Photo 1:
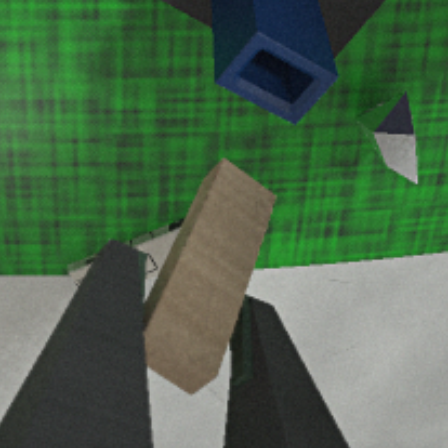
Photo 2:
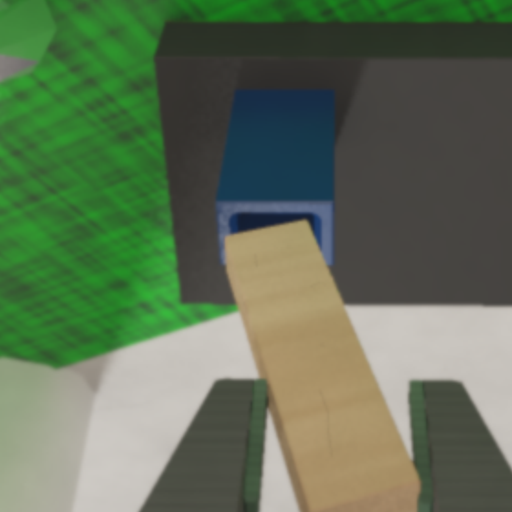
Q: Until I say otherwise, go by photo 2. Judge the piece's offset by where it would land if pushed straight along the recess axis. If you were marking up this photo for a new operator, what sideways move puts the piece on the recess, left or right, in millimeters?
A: Right, 1 mm

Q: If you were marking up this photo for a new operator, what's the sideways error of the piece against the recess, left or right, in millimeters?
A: Left, 1 mm

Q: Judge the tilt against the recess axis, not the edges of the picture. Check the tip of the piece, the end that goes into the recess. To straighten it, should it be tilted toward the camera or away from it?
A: Toward the camera

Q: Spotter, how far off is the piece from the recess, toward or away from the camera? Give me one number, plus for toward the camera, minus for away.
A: +16 mm

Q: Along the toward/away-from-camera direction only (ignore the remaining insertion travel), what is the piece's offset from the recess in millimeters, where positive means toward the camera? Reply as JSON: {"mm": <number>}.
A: {"mm": 16}

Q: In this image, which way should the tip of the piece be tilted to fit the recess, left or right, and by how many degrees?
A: Right, 17.2 degrees
